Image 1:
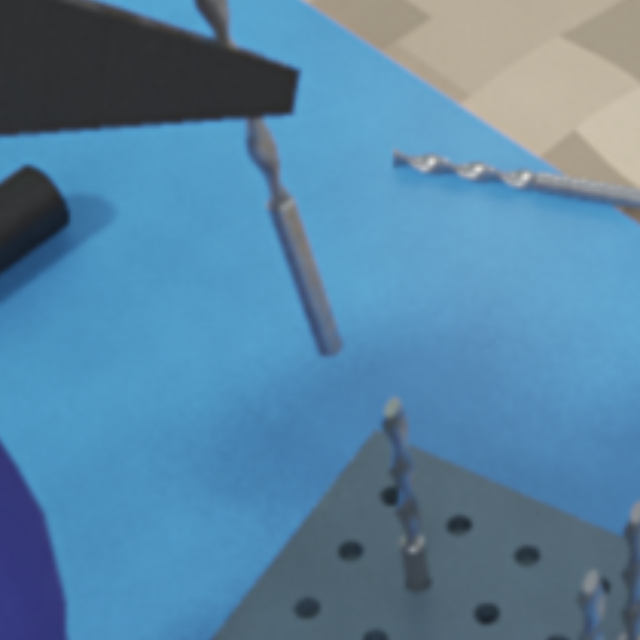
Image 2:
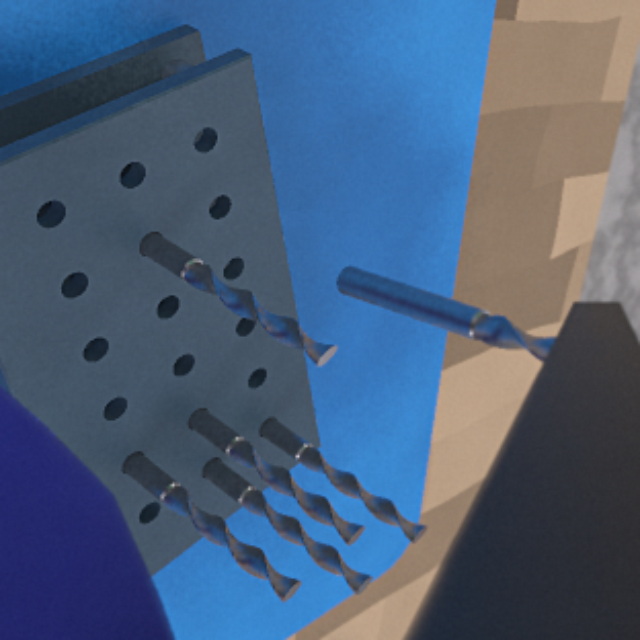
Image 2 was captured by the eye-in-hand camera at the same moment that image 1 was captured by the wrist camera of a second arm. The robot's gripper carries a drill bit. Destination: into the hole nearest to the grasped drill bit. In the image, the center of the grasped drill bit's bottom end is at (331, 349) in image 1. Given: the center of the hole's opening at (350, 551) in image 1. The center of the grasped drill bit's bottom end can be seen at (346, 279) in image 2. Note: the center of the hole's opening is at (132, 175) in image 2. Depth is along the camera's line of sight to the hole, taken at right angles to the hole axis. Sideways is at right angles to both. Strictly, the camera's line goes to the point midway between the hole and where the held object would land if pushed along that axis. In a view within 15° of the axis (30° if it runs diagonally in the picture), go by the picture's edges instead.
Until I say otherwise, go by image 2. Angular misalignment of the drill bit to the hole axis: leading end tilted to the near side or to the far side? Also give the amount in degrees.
8° to the far side
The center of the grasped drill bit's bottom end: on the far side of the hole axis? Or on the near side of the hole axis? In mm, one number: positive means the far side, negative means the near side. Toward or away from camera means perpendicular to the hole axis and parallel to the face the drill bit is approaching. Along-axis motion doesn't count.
+2.6
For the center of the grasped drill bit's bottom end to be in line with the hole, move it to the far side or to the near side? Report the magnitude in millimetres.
2.6 mm to the near side
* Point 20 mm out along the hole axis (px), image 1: (333, 466)
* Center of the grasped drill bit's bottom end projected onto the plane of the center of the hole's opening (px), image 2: (155, 169)
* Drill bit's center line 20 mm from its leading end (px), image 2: (462, 318)
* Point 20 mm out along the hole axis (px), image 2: (221, 227)
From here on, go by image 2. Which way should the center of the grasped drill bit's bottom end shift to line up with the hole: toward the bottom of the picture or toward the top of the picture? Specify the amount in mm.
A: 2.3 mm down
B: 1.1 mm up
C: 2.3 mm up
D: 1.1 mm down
A
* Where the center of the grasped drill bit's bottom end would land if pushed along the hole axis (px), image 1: (366, 537)
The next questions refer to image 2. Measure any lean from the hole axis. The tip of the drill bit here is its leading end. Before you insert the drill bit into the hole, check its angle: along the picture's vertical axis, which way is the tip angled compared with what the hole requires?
Down
